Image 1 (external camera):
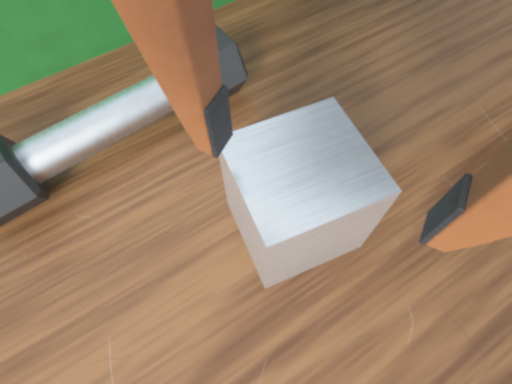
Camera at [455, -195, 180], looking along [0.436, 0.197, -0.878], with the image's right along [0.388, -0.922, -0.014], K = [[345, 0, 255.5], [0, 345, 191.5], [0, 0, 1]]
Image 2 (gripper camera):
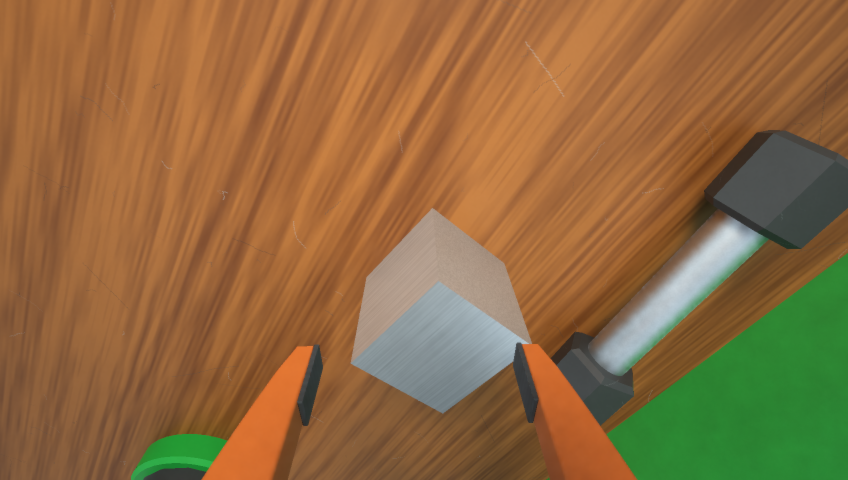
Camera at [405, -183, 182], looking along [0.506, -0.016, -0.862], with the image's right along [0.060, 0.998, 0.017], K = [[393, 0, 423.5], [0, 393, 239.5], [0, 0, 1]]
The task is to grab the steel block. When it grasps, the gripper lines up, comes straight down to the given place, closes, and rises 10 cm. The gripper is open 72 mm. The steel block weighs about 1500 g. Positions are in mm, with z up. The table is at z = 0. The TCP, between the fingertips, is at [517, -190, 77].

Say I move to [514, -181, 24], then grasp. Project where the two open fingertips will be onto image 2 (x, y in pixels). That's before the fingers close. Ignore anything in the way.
[361, 268] and [510, 267]

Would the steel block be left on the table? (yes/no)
yes

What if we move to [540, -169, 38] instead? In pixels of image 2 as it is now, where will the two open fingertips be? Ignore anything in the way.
[390, 327] and [537, 326]

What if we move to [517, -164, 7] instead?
[398, 251] and [535, 251]

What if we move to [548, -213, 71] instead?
[285, 400] and [454, 398]

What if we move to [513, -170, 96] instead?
[368, 391] and [588, 388]

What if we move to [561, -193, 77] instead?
[335, 430] and [502, 428]

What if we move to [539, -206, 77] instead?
[293, 398] and [472, 396]

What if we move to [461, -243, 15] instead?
[205, 165] and [370, 165]

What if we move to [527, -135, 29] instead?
[457, 290] and [604, 289]
